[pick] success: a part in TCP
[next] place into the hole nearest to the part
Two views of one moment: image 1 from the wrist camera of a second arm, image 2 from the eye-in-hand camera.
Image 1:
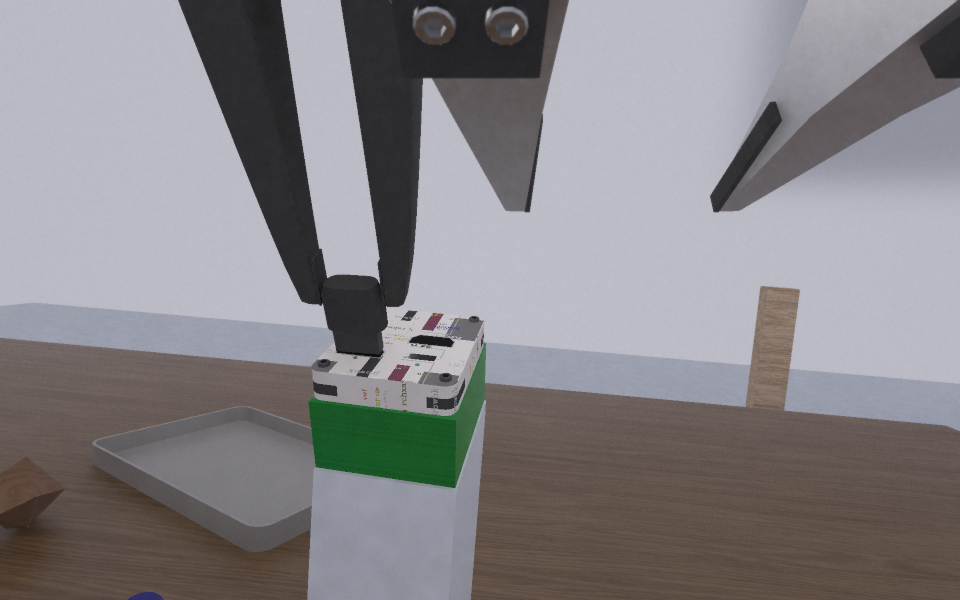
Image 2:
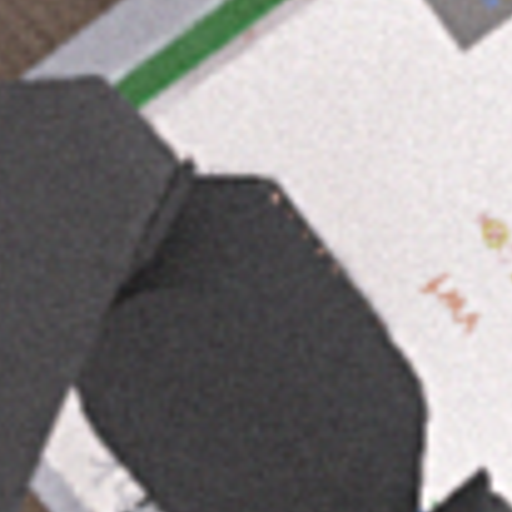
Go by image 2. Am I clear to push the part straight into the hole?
No. Swing the part's tail end 9° right and 6° up in the image, pivoting on its tip. Twist it 2° clockwise, as seen from its tail end. Then guide it straight in.
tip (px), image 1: [361, 347]
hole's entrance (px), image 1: [361, 350]
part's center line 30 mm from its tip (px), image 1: [352, 291]
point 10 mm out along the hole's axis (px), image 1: [360, 331]
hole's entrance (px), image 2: [281, 289]
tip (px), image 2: [282, 293]
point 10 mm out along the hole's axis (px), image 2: [290, 313]
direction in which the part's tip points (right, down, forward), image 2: [0.00, -0.25, 0.97]
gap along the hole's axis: 1.8 mm
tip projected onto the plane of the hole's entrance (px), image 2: [281, 289]
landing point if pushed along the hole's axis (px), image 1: [361, 350]
